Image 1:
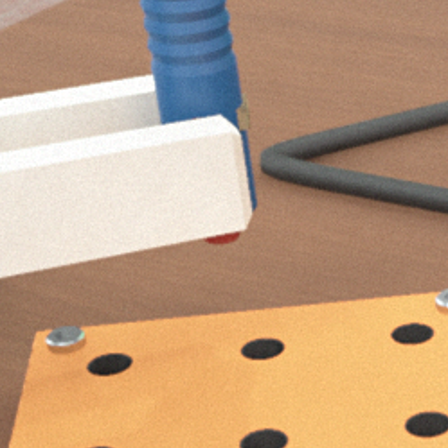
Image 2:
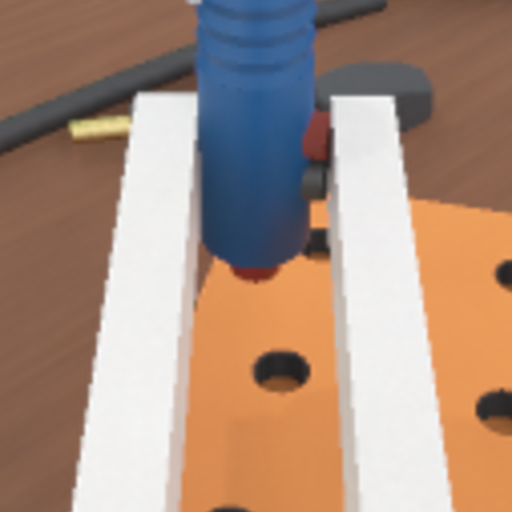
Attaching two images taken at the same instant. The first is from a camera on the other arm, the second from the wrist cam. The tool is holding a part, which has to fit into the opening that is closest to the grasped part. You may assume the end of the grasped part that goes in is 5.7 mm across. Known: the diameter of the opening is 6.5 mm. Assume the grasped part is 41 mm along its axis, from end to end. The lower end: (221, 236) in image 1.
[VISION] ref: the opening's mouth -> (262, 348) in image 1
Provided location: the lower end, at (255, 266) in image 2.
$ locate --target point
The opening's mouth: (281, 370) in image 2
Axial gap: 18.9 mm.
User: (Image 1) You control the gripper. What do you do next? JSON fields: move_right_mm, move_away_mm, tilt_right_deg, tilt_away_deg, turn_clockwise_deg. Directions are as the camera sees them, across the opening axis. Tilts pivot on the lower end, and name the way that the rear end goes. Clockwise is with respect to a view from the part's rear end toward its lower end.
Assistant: {"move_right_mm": 3.5, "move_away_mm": -2.5, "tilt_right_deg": 0, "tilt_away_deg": 0, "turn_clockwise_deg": 0}
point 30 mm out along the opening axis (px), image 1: (236, 172)
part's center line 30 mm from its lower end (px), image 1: (190, 43)
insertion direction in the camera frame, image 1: [0.03, 0.83, 0.56]
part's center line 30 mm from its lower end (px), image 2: (255, 35)
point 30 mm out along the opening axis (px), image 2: (284, 169)
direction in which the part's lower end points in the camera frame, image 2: [0.00, 0.87, 0.48]
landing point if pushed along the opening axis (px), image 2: (255, 390)
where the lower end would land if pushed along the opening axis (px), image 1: (239, 344)
